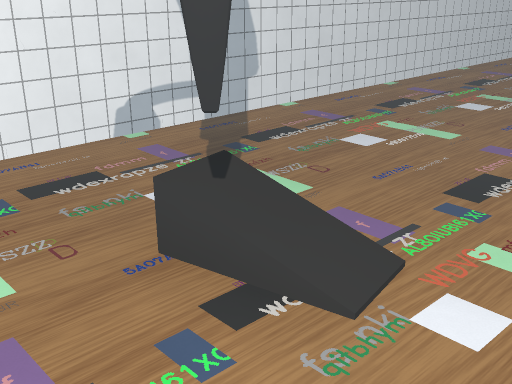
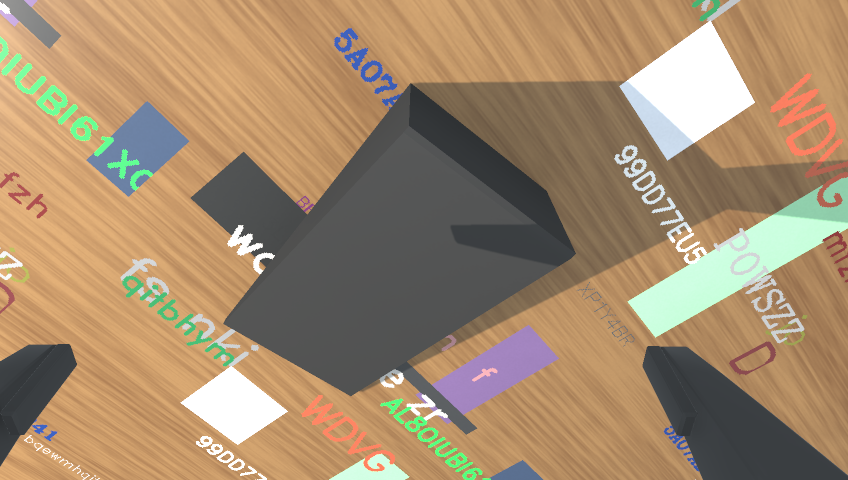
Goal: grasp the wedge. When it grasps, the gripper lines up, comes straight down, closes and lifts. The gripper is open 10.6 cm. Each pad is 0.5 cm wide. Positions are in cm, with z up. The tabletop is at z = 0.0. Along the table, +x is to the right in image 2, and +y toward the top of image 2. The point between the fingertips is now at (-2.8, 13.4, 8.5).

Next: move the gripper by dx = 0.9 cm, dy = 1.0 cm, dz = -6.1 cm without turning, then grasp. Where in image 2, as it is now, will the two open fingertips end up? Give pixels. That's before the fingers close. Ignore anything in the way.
(212, 175) and (607, 178)

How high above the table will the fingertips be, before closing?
2.4 cm

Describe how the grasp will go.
It slips out as the fingers close.
